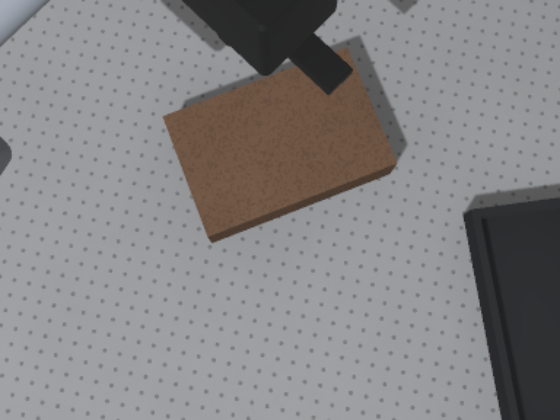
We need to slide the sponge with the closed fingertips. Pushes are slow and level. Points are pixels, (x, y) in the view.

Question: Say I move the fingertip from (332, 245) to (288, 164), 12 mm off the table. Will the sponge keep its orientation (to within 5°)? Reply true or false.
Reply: true

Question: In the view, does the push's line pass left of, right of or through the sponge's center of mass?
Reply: Through it

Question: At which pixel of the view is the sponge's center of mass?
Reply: (279, 145)
